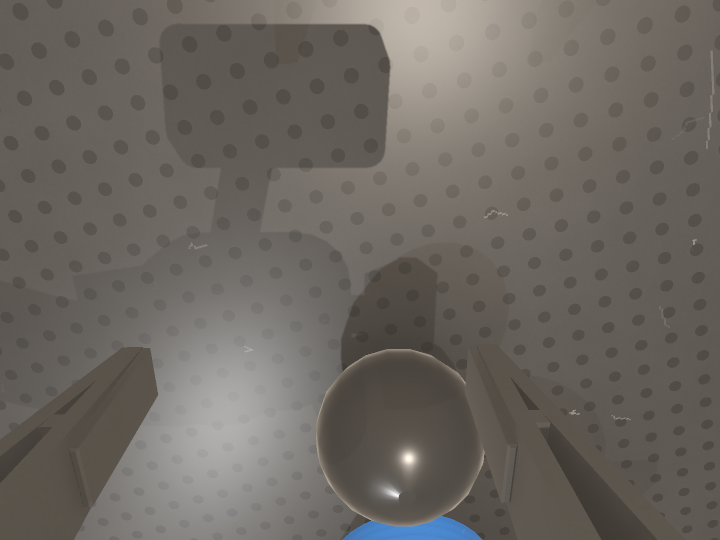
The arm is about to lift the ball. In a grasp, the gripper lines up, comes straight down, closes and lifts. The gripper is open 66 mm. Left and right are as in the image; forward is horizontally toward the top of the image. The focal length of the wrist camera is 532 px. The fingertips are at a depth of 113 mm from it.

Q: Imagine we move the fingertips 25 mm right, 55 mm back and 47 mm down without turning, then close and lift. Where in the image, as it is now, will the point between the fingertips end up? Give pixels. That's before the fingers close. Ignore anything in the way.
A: (404, 436)

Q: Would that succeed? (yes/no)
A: yes

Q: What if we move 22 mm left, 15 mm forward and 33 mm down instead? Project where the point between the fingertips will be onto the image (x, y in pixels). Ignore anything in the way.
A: (235, 251)

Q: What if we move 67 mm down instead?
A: (326, 258)

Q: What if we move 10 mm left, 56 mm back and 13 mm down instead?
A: (284, 519)

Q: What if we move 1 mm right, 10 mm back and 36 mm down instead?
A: (327, 329)

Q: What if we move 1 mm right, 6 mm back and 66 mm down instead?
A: (329, 276)

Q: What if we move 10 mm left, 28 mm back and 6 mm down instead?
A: (273, 456)

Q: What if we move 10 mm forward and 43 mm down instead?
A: (321, 254)

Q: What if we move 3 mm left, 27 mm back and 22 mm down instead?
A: (310, 413)
